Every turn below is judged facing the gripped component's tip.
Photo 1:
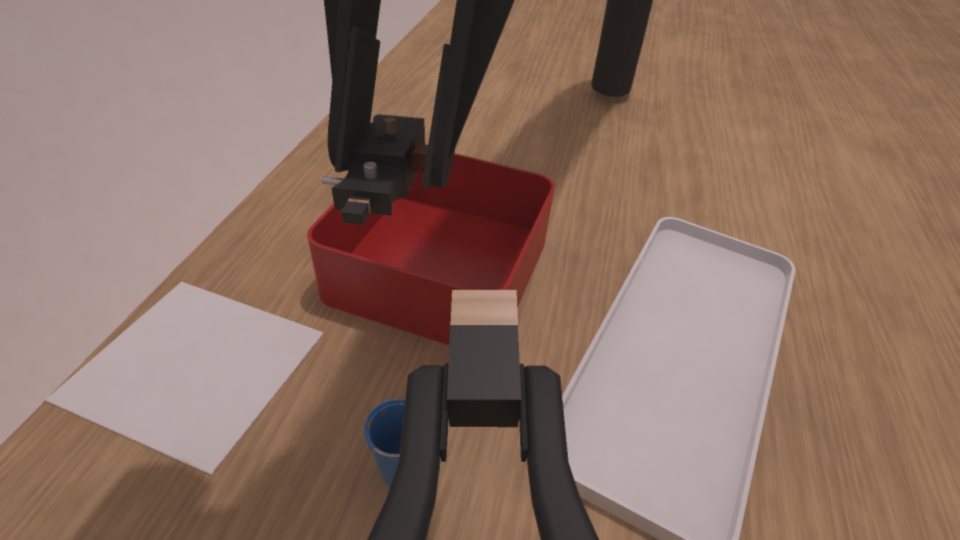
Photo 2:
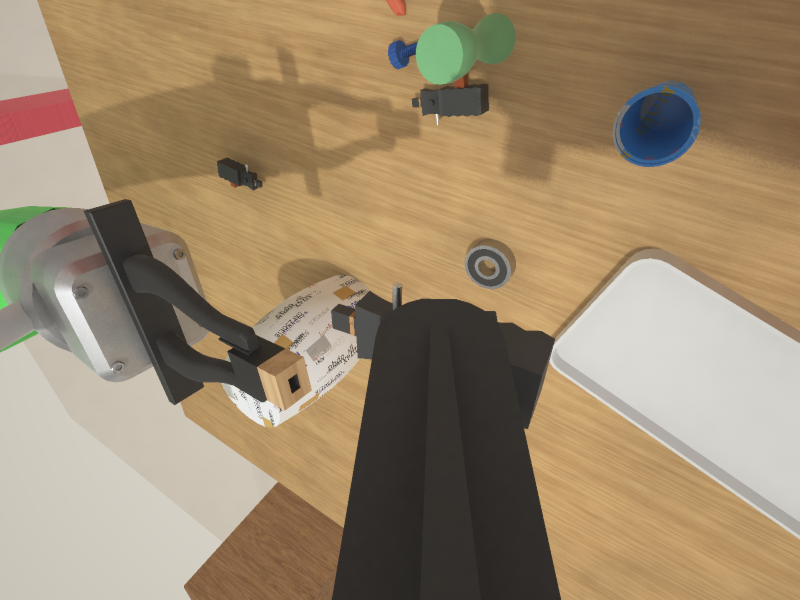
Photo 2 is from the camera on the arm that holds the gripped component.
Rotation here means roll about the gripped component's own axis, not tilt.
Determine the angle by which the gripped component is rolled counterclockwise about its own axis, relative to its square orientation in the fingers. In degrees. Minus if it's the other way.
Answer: 6
